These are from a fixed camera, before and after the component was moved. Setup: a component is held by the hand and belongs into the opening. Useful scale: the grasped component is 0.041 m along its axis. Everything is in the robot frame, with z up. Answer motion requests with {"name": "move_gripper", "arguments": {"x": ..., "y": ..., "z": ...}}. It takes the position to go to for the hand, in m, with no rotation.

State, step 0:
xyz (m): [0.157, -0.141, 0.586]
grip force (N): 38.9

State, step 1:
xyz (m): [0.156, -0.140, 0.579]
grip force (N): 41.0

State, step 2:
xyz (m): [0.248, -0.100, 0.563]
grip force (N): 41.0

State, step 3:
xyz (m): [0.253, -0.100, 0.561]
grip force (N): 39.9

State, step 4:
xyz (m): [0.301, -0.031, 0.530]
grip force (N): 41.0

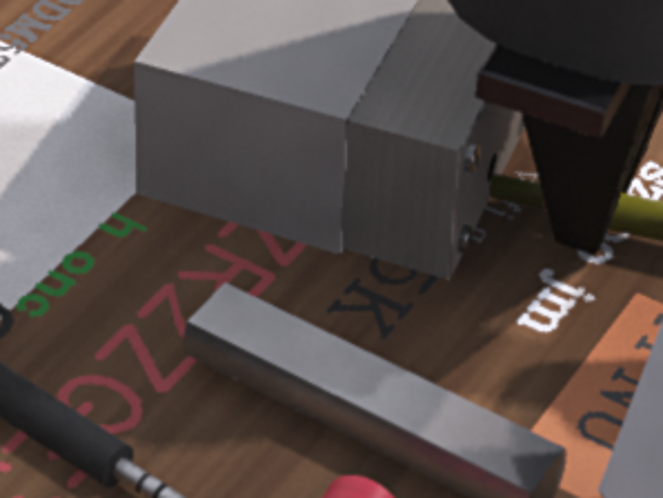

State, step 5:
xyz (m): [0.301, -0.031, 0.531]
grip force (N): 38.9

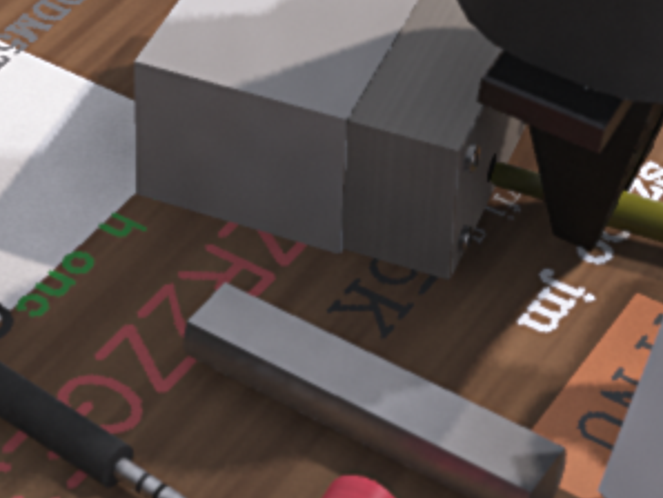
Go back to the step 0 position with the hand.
{"name": "move_gripper", "arguments": {"x": 0.157, "y": -0.141, "z": 0.586}}
